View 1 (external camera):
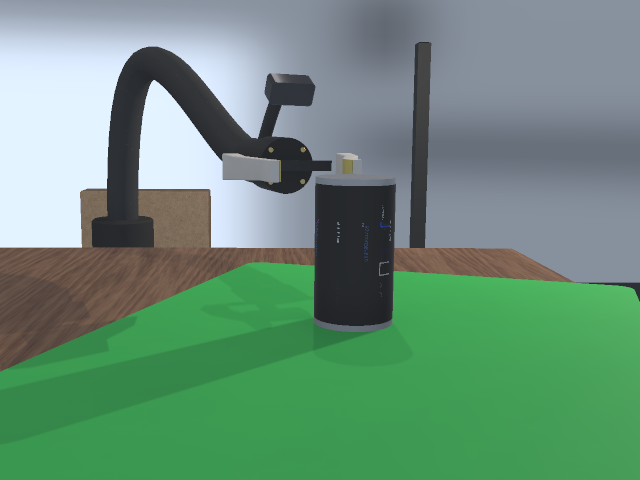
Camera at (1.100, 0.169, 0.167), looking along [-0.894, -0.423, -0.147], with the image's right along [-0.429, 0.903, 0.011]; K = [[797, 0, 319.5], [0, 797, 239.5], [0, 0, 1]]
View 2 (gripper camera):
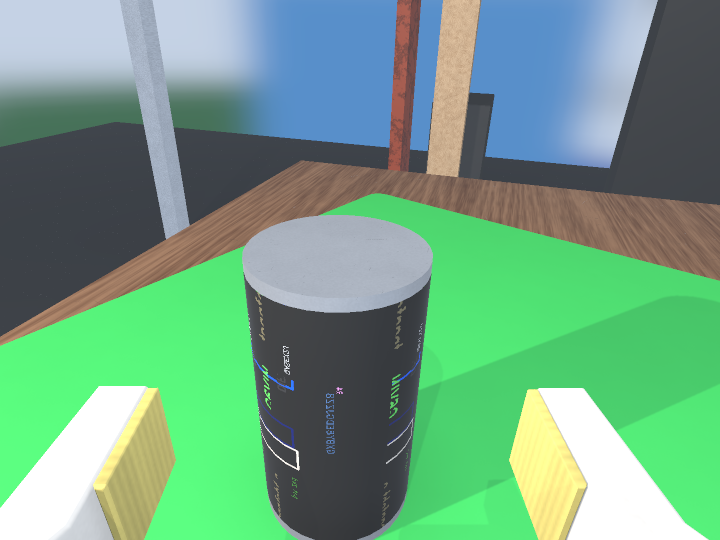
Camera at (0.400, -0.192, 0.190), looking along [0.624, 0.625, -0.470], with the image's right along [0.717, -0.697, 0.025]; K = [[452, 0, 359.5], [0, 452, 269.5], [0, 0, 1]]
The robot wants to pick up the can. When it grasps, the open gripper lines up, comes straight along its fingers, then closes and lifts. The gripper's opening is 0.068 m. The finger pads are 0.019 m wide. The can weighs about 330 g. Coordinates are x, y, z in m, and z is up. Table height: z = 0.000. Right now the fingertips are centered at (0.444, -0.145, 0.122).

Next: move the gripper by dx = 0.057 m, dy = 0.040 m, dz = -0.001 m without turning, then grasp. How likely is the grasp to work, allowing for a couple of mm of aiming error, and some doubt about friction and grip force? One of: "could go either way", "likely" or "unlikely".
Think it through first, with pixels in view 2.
Open fingertips: (287, 266) and (492, 268)
Their height above the table: 0.121 m
Way in: a finger hits the can at (280, 317).
Answer: unlikely

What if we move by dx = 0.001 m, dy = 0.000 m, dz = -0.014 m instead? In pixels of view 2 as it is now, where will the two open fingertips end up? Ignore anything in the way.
(185, 470) and (507, 469)
